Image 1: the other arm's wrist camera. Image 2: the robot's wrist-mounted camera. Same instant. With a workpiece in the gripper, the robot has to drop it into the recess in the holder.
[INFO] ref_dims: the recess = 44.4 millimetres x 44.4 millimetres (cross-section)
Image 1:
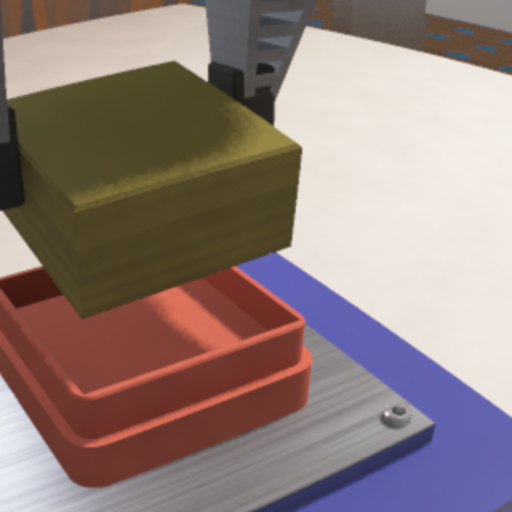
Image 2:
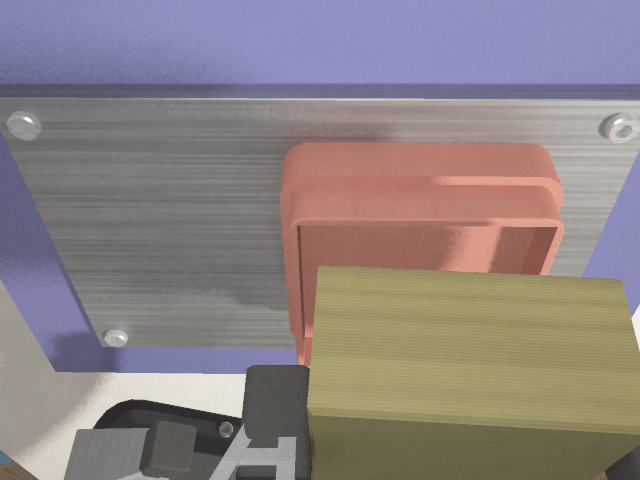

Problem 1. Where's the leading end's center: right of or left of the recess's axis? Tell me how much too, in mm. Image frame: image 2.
5 mm right

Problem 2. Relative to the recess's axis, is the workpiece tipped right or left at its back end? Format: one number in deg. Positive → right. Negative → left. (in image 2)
-4

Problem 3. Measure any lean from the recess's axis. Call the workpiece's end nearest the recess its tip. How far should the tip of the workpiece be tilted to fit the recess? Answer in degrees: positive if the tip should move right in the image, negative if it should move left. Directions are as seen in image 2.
-4°

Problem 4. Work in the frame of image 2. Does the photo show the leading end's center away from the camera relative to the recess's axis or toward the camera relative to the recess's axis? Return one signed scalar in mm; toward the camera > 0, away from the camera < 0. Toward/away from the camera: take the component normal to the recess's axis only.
7

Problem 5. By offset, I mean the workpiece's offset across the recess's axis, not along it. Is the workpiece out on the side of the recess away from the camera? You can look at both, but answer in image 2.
No

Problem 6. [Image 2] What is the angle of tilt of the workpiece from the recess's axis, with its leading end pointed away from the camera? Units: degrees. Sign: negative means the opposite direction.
-8

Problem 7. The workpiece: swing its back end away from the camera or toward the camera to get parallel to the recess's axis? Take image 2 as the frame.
Toward
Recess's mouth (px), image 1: (139, 299)
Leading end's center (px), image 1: (135, 223)
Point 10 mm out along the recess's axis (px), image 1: (137, 253)
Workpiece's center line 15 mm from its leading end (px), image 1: (134, 156)
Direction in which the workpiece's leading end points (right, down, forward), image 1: [0.04, 0.75, 0.66]
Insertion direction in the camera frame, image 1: [0.06, 0.85, 0.53]
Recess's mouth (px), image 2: (413, 305)
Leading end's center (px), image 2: (445, 336)
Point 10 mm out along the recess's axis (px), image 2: (418, 348)
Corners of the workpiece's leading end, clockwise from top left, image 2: (323, 264), (613, 278), (535, 388), (325, 376)
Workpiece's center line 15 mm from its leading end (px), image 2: (450, 421)
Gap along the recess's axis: 12 mm
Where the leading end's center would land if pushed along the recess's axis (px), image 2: (437, 281)
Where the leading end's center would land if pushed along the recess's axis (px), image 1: (138, 278)
